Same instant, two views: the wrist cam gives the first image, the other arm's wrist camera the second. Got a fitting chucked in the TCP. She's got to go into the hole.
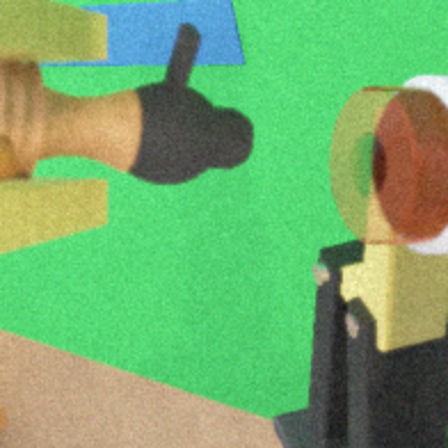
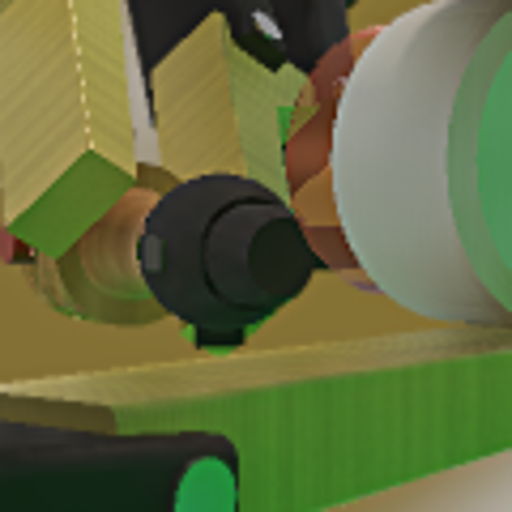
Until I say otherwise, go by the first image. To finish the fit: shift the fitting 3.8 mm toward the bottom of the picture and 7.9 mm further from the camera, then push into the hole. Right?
Not yet. That move goes the wrong way. Tilt the fitting's rear end 5 degrees toward the bottom of the picture and 2 degrees further from the camera, pivoting on its tip. Move the fitting 3.8 mm toward the bottom of the picture and 7.9 mm nearer to the camera. Then slide it straight in.
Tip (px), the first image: [242, 139]
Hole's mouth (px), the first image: [368, 165]
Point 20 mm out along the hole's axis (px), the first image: [235, 166]
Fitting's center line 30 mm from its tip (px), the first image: [45, 123]
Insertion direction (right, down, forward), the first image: [0.98, -0.01, 0.20]
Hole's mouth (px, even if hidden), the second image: [396, 160]
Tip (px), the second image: [283, 256]
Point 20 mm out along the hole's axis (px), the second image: [264, 159]
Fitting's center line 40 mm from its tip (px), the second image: [104, 241]
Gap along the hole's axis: 15.4 mm
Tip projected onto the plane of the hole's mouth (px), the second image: [386, 265]
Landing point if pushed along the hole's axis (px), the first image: [339, 139]
